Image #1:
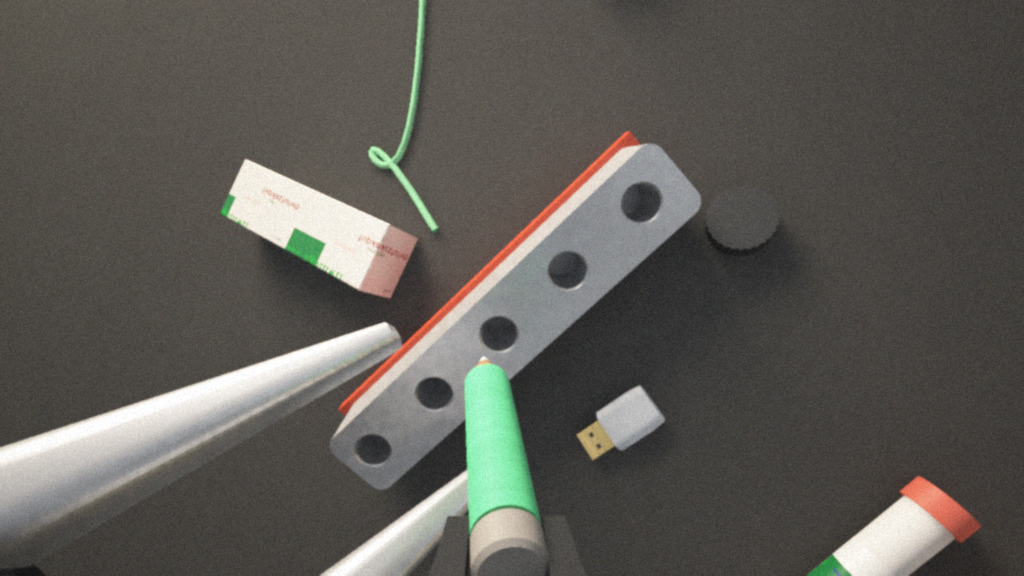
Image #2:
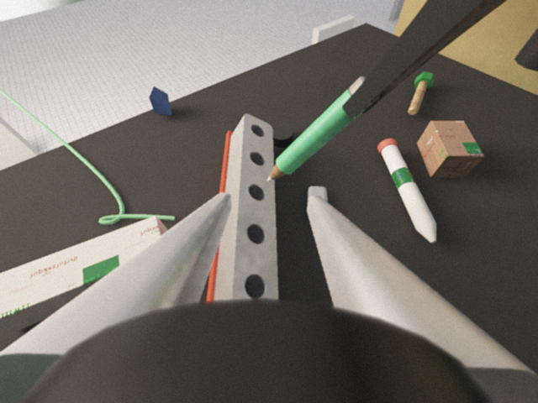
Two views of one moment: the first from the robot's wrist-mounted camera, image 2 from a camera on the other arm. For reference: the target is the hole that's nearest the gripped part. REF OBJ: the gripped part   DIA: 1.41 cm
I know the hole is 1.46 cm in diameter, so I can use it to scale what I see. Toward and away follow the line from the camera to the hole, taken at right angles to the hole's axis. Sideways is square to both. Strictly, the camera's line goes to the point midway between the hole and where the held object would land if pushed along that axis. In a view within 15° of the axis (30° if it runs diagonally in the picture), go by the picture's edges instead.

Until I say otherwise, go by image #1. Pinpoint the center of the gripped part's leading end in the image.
[483, 358]

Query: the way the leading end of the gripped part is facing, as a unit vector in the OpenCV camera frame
[-0.11, -0.28, 0.95]

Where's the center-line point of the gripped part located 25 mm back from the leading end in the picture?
[488, 393]

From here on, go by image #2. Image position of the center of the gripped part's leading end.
[268, 180]

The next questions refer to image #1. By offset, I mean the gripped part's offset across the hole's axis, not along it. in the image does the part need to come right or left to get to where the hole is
right

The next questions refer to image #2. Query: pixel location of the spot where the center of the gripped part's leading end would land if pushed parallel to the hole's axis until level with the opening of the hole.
[253, 195]

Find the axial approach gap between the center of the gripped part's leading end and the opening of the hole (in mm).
22

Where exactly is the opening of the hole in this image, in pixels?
[257, 192]

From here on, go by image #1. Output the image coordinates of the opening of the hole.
[499, 334]

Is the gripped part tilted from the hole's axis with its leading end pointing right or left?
left

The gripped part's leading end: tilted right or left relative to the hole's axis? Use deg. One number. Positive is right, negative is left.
-5

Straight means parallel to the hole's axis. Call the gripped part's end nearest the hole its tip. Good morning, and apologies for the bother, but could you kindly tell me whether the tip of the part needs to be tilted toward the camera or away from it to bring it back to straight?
Away

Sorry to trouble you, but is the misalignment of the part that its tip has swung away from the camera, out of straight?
No

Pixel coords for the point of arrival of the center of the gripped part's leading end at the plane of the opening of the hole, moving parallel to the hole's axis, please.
[485, 337]

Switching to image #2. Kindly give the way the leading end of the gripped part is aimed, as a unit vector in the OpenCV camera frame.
[-0.59, 0.49, 0.64]

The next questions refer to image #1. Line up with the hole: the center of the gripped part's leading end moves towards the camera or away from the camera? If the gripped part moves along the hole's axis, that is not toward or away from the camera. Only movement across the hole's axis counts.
towards

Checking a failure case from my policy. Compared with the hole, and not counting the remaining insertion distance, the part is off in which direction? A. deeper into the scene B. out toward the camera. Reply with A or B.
A

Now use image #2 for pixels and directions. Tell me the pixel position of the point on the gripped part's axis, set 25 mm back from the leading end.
[290, 160]

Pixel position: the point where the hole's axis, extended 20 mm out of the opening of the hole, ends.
[270, 178]
